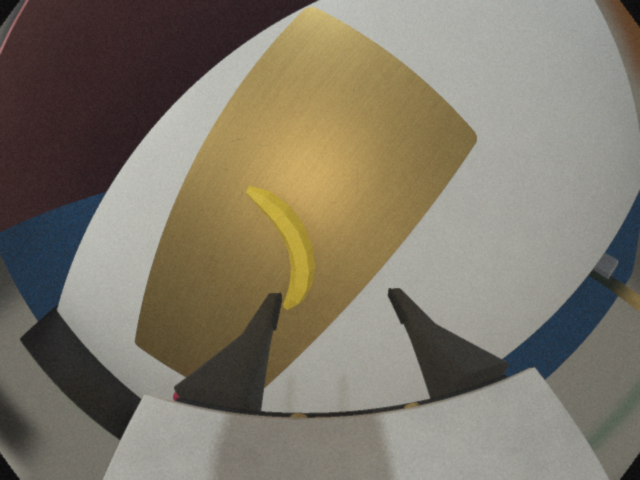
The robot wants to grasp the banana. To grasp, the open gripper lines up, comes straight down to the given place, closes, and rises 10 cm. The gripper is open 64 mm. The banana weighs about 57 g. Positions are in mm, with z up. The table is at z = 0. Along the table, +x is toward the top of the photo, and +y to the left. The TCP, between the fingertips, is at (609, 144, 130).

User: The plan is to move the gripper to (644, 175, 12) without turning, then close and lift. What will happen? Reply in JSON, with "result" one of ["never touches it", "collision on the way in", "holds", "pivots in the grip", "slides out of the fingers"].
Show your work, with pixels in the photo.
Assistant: Open fingertips: (265, 201) and (328, 198)
Their height above the table: 12 mm
Way in: a finger hits the banana at (263, 204).
Answer: {"result": "collision on the way in"}

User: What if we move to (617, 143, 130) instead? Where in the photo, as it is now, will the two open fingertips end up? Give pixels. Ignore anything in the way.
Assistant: (283, 284) and (391, 280)

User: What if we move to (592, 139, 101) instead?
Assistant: (295, 293) and (381, 290)

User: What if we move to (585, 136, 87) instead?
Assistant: (300, 291) and (379, 288)

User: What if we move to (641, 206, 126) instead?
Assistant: (182, 243) and (282, 240)

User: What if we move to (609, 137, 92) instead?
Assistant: (297, 267) and (382, 264)

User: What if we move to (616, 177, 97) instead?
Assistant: (242, 261) and (330, 259)

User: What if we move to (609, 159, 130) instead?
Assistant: (256, 295) and (363, 292)

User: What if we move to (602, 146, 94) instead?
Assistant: (286, 277) and (371, 274)
